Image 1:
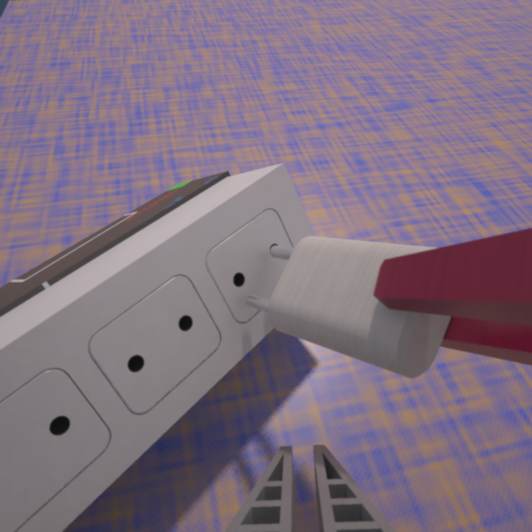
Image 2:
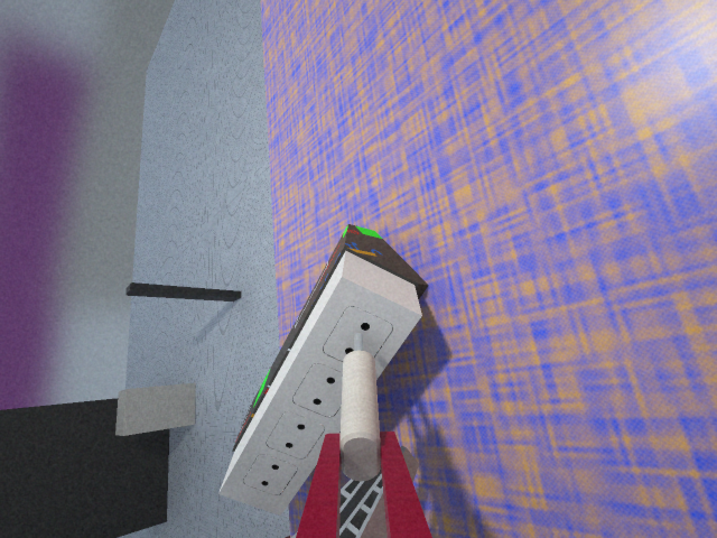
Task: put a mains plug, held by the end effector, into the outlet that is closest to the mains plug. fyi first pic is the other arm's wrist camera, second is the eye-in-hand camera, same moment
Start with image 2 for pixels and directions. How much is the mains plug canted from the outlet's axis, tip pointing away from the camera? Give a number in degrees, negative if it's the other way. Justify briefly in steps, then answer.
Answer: If it were straight, the mains plug would be seen about 37° from end-on
It's seen about 42° from end-on
Its tail end leans 42 - 37 = 5° further from the camera, so its tip points nearer to the camera
=> -5

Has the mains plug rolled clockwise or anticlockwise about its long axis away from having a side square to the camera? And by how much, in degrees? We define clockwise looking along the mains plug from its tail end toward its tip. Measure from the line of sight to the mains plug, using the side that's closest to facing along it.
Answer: 1° anticlockwise

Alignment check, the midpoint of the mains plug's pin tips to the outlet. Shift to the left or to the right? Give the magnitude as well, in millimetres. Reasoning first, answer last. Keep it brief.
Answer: Tip at [359, 348], outlet at [357, 339]
Gap along the axis ≈ 3.5 mm
Pushed straight in, it lands at [359, 344]
Its miss has a component of 2.4 px to the right
Scale that way ≈ 1.79 px/mm
Offset = 2.4 / 1.79 = 1.3 mm
=> 1.3 mm left

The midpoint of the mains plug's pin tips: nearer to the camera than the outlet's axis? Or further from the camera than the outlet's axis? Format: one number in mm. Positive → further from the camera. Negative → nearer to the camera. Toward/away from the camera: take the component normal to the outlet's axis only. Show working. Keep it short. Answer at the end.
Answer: Image 2: tip at [359, 348], outlet at [357, 339]
Image 1: tip at [262, 275], outlet at [257, 264]
Let g be the gap along the axis, d the offset away from image 2's camera, and s the offset to the right in image 2
s ≈ 1.3 mm
In image 2 it looks 4.9 mm out along the axis: 0.58 g + 0.82 d = 4.9
In image 1 it looks 1.6 mm out along the axis: 0.63 g - 0.4 d + 0.67 s = 1.6
Solving: g = 3.4 mm, d = 3.6 mm
=> 3.6

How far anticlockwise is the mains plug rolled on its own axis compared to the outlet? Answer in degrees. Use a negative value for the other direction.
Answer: 29

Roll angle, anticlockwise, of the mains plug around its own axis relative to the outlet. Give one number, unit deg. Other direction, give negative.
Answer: 29
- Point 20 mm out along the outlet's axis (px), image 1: [297, 265]
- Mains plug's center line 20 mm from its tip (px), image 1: [301, 284]
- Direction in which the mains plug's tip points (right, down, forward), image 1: [-0.62, -0.12, 0.78]
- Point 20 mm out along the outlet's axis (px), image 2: [356, 362]
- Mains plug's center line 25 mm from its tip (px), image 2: [359, 383]
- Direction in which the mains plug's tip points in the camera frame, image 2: [-0.01, -0.50, 0.86]
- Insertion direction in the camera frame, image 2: [0.03, -0.41, 0.91]
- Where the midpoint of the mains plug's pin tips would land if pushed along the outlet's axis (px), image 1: [255, 275]
